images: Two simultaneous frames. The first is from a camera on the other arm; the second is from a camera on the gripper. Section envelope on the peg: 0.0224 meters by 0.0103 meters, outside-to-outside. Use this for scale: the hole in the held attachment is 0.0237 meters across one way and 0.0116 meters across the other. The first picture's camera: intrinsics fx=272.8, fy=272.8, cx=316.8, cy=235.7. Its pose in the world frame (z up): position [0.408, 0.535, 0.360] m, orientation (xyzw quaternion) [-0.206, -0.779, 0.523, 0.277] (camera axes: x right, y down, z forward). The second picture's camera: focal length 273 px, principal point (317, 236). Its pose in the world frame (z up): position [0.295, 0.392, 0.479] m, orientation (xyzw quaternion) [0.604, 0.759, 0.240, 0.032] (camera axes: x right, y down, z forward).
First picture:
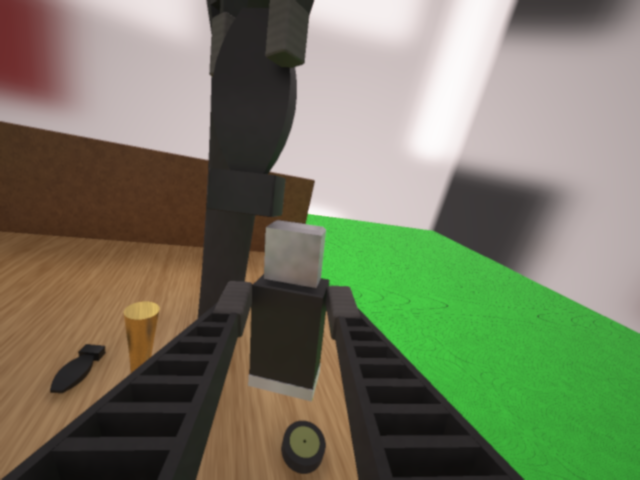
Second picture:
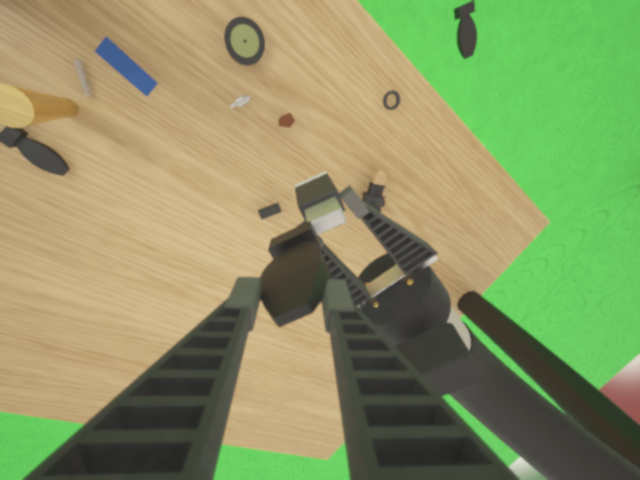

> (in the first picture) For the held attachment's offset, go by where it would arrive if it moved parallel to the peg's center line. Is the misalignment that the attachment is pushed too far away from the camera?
Yes

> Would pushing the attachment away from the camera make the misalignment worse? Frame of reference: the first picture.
Yes

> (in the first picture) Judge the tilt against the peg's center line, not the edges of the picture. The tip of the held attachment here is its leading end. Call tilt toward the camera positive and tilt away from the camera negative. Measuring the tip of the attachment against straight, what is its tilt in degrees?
+7°

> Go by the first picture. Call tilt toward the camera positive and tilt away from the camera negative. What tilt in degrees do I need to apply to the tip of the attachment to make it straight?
-7°

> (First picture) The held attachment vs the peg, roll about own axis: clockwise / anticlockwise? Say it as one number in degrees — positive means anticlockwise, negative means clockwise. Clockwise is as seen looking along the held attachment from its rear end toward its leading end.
1

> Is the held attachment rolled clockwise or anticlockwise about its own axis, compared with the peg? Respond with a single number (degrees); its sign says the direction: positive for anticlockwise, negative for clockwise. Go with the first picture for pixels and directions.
1

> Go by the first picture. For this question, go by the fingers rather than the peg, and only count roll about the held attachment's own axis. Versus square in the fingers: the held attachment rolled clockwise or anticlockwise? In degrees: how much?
Anticlockwise, 29°

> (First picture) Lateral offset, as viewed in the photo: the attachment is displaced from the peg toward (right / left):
Left

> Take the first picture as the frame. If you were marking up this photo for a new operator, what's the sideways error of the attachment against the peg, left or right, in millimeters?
Left, 21 mm

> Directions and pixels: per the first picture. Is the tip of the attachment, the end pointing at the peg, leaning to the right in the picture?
No

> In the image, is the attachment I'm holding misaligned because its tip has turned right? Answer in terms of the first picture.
No
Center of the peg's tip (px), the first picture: (297, 225)
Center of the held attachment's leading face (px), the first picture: (245, 212)
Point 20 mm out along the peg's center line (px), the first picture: (300, 174)
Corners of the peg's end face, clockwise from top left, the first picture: (270, 223), (277, 220), (322, 226), (319, 230)
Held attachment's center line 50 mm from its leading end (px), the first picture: (256, 84)
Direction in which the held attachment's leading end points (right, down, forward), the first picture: [-0.12, 0.98, 0.14]
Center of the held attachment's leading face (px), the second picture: (295, 240)
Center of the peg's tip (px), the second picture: (327, 223)
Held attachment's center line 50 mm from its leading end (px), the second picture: (294, 280)
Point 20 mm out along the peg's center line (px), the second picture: (333, 238)
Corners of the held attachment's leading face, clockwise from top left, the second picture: (269, 239), (310, 220), (320, 241), (281, 259)
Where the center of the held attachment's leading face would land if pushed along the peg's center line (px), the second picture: (295, 238)
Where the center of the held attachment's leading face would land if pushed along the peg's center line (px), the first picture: (245, 218)
